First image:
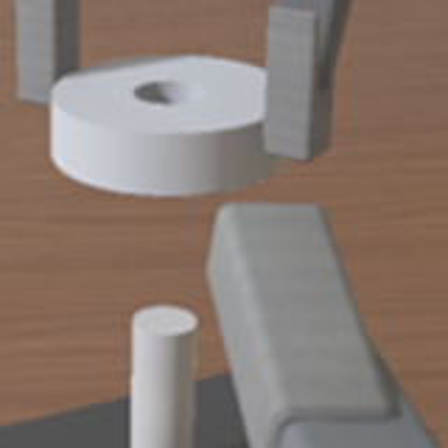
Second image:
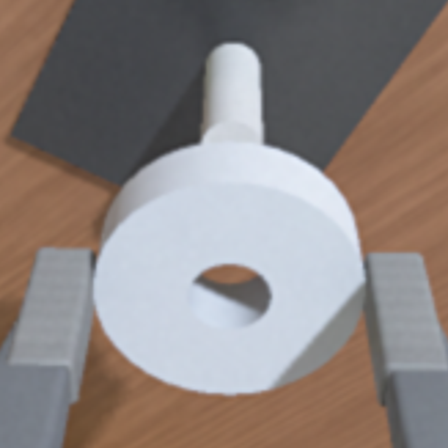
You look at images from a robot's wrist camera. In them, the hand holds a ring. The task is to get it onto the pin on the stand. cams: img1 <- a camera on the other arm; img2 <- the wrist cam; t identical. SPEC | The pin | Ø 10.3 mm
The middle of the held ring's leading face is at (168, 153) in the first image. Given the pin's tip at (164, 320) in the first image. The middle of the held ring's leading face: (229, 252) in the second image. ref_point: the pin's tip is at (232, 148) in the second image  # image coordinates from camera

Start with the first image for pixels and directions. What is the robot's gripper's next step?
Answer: It's lined up and straight, so guide it straight on.
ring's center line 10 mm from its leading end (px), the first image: (169, 93)
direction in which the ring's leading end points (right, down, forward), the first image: [0.06, 0.91, 0.41]
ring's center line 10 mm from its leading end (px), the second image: (229, 296)
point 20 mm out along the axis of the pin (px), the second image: (231, 216)
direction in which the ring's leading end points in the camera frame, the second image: [-0.01, -0.61, 0.79]
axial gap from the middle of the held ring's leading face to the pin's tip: 30 mm
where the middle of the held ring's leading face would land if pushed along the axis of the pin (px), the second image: (230, 147)
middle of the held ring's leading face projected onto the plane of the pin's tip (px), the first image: (165, 321)
